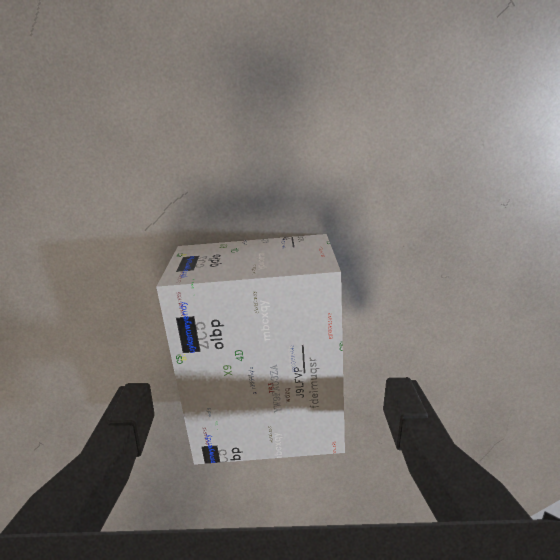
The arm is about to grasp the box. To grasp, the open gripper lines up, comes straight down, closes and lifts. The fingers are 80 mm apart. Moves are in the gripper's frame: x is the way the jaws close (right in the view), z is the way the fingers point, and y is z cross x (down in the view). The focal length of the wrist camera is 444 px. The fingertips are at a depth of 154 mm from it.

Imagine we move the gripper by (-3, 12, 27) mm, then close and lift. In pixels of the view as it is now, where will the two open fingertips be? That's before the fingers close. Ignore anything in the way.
(165, 380) and (359, 375)

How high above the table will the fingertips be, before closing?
10 mm

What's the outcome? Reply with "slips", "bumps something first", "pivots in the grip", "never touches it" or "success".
success
